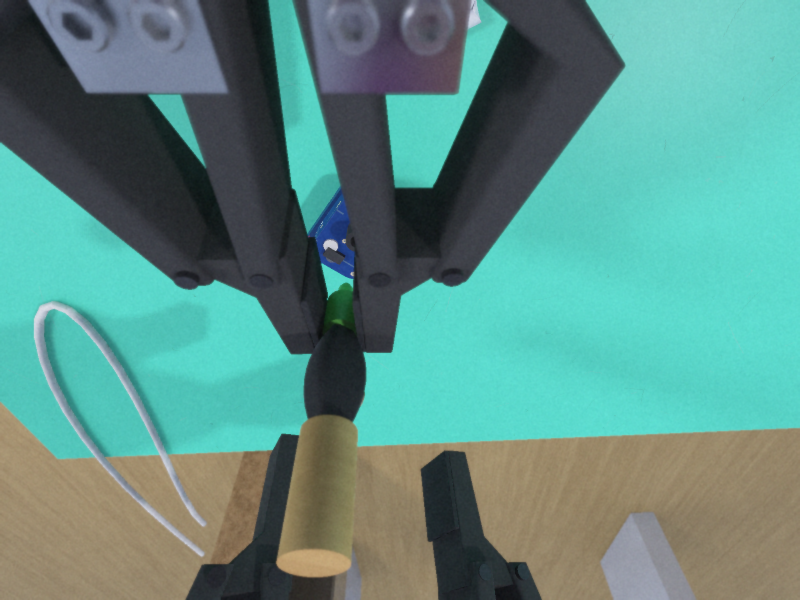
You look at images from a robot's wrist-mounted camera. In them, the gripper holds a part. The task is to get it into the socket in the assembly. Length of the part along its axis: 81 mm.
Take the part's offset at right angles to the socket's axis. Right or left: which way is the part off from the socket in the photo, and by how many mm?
Left, 2 mm
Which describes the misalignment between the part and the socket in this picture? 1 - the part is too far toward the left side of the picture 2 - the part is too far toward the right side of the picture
1
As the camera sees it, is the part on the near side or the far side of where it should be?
the far side
